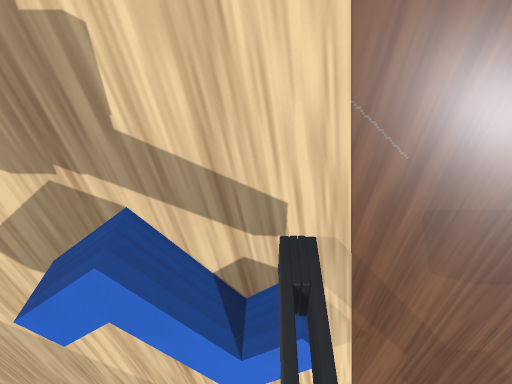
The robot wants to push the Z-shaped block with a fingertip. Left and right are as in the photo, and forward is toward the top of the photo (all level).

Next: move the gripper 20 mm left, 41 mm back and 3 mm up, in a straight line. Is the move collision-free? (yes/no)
no

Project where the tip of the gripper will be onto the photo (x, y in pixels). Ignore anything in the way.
[238, 328]

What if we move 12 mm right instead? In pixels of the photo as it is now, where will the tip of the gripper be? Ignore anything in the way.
[331, 252]

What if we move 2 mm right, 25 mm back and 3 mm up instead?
[296, 304]

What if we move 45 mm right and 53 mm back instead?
[396, 342]

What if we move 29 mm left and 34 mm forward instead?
[197, 160]
